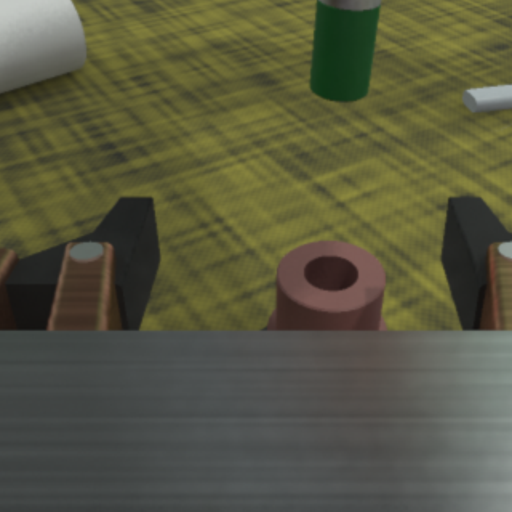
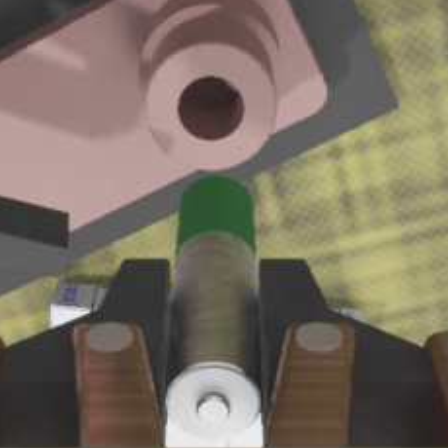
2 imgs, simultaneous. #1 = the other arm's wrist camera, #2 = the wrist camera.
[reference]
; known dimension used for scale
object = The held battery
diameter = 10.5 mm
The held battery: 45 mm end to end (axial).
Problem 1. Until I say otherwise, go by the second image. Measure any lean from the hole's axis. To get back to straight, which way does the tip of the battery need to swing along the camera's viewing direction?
Away from the camera
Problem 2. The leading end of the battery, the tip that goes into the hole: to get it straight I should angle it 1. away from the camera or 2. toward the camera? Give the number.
1
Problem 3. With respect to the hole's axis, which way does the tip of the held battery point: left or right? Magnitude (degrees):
right, 1°
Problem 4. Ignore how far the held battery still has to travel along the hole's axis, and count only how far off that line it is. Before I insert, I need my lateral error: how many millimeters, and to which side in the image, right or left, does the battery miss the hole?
0.9 mm, right
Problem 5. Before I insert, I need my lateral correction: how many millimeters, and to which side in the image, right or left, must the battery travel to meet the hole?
0.9 mm, left
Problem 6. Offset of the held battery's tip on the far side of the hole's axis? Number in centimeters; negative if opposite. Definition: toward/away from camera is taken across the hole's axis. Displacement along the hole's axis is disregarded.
-0.06
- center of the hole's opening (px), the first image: [331, 272]
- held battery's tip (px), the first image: [338, 90]
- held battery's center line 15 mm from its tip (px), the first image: [348, 5]
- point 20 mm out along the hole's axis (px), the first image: [336, 194]
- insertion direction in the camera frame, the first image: [-0.03, 0.77, 0.63]
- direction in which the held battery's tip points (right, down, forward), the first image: [-0.07, 0.78, 0.63]
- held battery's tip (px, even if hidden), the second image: [216, 208]
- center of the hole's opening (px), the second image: [210, 109]
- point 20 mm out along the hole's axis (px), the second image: [210, 153]
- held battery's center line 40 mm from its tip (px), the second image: [213, 381]
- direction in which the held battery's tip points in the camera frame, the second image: [0.01, -0.58, 0.81]
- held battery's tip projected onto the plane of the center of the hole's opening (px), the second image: [216, 105]
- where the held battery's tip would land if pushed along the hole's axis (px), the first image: [327, 270]
